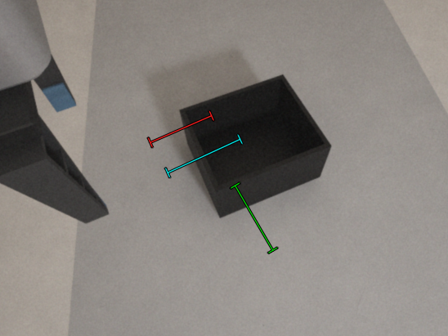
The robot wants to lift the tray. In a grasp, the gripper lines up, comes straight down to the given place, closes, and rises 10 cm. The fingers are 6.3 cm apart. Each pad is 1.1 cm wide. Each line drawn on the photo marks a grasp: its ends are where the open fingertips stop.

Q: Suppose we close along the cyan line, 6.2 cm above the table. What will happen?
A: The fingers miss it, and close on air.
